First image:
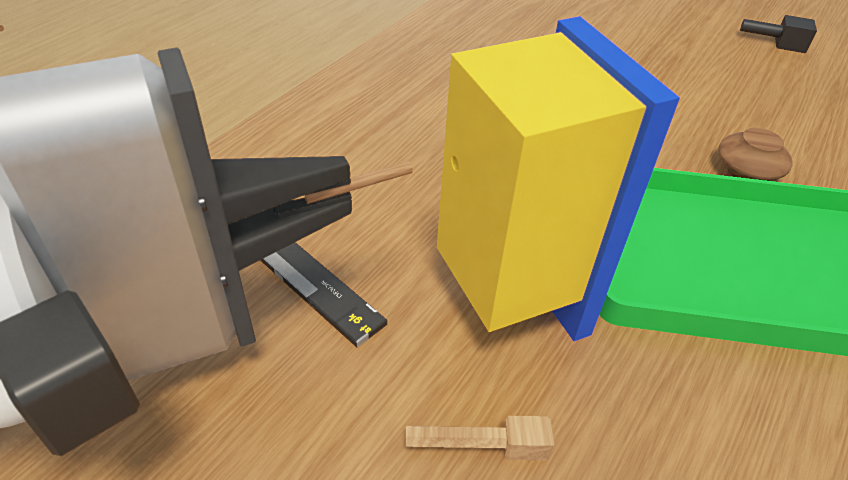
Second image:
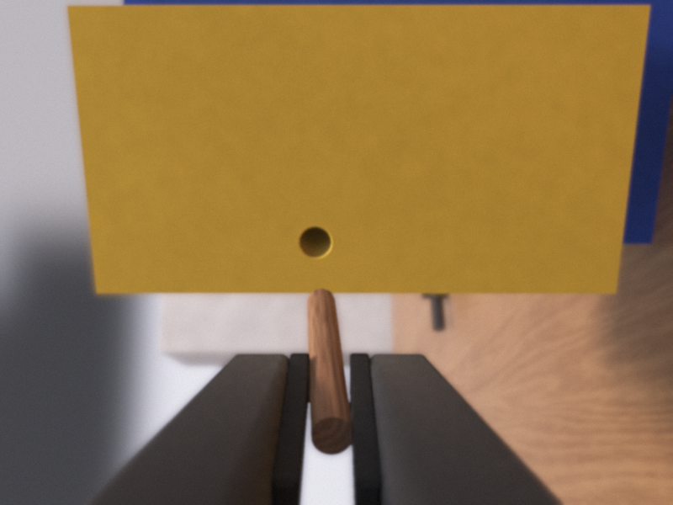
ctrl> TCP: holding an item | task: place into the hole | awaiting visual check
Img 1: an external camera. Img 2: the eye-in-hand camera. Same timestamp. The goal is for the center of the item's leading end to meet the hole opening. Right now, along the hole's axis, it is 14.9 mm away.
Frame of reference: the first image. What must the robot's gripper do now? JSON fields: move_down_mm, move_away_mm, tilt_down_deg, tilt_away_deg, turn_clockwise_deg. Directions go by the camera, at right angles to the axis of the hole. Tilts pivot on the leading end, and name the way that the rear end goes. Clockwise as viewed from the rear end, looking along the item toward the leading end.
{"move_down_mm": 2.5, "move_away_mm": -4.6, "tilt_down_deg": -2, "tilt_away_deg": -2, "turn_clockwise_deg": 0}
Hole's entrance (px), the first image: (455, 163)
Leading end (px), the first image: (410, 167)
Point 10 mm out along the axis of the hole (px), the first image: (429, 169)
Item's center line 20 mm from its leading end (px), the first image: (356, 182)
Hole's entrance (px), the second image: (315, 242)
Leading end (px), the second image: (321, 302)
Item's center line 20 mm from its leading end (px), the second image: (325, 358)
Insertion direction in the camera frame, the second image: [0.00, -0.29, 0.96]
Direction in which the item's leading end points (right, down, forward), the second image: [-0.05, -0.28, 0.96]
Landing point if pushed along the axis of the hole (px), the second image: (323, 271)
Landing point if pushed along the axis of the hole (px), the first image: (448, 157)

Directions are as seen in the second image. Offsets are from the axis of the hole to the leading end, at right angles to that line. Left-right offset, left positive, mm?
-1.7 mm

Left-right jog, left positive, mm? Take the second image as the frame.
1.7 mm

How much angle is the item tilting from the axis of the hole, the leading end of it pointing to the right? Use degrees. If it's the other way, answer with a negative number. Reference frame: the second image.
-2.8

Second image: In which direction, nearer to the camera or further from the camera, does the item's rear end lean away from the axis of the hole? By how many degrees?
0.4° nearer
